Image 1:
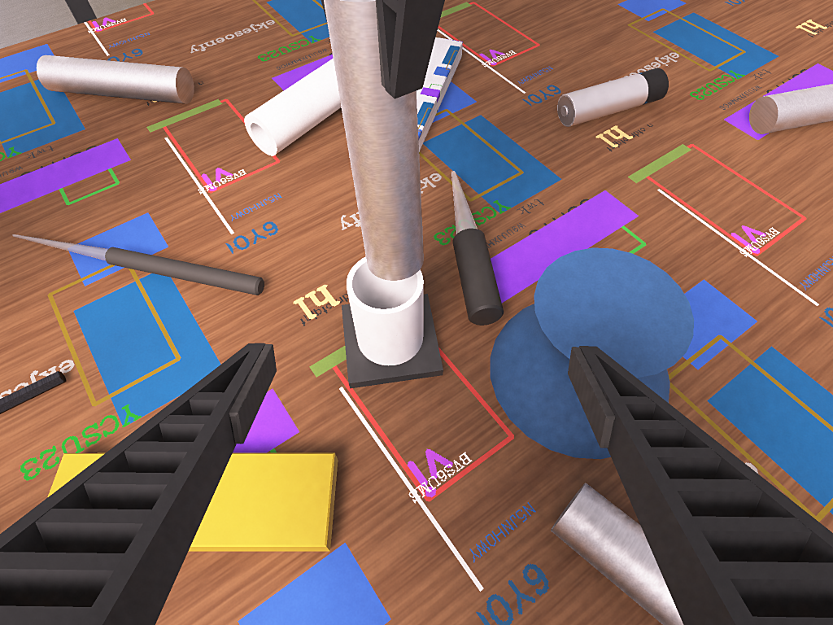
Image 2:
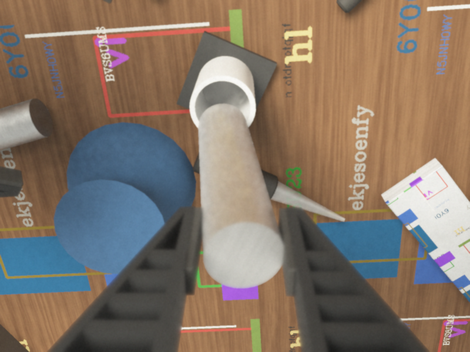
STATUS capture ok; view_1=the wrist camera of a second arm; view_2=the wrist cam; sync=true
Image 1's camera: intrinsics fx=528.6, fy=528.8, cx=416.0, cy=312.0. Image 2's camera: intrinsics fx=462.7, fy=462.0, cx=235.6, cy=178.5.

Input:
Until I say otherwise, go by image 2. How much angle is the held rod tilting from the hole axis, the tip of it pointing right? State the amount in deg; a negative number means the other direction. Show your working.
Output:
Tip at (222, 126)
50 mm back along its center line: (231, 182)
If it were straight, that would be at (216, 180)
The difference has a component of 15.6 px right
At about 3.06 px/mm, that's 15.6 / 3.06 = 5.1 mm
Its back end leans asin(5.1 / 50) = 6° that way, so its tip points left
Answer: -6

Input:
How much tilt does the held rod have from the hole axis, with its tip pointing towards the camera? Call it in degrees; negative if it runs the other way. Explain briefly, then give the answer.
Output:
Tip at (222, 126)
50 mm back along its center line: (231, 182)
If it were straight, that would be at (216, 180)
The difference has a component of 1.3 px away from the camera
At about 2.72 px/mm, that's 1.3 / 2.72 = 0.5 mm
Its back end leans asin(0.5 / 50) = 1° that way, so its tip points towards the camera
Answer: 1

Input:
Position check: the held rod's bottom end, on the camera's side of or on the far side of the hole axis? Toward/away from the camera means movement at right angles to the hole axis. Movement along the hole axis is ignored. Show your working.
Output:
Image 2: tip at (222, 126), hole at (222, 108)
Image 1: tip at (395, 259), hole at (384, 281)
Let g be the gap along the axis, d the offset away from image 2's camera, and s the offset to the right in image 2
s ≈ 1.0 mm
In image 2 it looks 7.7 mm out along the axis: 0.31 g + 0.95 d - 0.01 s = 7.7
In image 1 it looks 7.6 mm out along the axis: 0.6 g + 0.25 d + 0.76 s = 7.6
Solving: g = 9.3 mm, d = 5.1 mm
Answer: far side

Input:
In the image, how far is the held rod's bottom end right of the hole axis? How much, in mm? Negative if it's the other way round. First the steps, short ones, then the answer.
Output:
Tip at (222, 126), hole at (222, 108)
Gap along the axis ≈ 9.3 mm
Pushed straight in, it lands at (223, 119)
Its miss has a component of 2.2 px right
Scale that way ≈ 2.28 px/mm
Offset = 2.2 / 2.28 = 1.0 mm
Answer: 1.0
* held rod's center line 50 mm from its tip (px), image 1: (382, 136)
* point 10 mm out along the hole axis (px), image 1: (383, 265)
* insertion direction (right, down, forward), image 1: [0.01, 0.55, 0.83]
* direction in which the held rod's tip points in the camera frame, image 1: [0.04, 0.63, 0.78]
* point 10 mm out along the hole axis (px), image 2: (221, 115)
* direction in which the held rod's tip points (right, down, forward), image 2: [-0.09, -0.47, 0.88]
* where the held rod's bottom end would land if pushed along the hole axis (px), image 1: (396, 275)

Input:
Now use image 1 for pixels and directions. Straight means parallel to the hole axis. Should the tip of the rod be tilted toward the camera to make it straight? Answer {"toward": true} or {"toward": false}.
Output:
{"toward": false}

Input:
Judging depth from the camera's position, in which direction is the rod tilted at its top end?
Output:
Away from the camera's position

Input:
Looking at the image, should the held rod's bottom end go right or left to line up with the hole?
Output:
left

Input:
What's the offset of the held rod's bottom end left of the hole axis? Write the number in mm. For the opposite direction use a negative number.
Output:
-4.5
